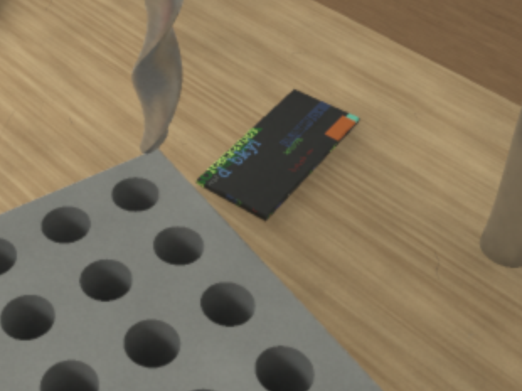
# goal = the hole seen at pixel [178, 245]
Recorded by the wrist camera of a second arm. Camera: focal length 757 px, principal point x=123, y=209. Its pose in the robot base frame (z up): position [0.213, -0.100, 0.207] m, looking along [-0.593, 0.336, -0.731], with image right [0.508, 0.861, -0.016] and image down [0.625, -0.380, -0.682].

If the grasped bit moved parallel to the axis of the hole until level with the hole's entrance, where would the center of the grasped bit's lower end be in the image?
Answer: x=152, y=222
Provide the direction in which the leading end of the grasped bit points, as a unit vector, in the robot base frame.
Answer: [-0.04, 0.00, -1.00]
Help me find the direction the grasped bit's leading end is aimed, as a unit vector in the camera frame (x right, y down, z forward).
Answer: [0.00, 0.65, 0.76]
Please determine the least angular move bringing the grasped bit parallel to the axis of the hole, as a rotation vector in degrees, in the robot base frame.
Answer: [0, -2, 0]
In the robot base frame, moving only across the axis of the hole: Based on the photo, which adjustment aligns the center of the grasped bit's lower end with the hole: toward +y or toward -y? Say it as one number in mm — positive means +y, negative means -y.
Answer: +2
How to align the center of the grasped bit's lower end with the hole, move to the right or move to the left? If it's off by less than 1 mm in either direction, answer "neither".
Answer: right
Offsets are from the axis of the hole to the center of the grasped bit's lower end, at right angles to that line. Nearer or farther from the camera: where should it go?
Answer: nearer
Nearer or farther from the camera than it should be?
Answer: farther
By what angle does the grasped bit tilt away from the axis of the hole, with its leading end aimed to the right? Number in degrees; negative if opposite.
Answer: -1
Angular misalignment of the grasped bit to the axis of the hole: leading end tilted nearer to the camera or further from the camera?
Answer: further
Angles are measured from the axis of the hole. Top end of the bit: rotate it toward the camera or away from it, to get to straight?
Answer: Away
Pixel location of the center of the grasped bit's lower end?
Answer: x=154, y=138
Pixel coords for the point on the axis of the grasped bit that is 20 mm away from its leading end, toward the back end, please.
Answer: x=157, y=70
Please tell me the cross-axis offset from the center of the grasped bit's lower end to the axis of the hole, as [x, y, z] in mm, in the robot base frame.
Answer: [10.1, 1.5, 0.0]
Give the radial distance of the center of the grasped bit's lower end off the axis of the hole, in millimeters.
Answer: 10
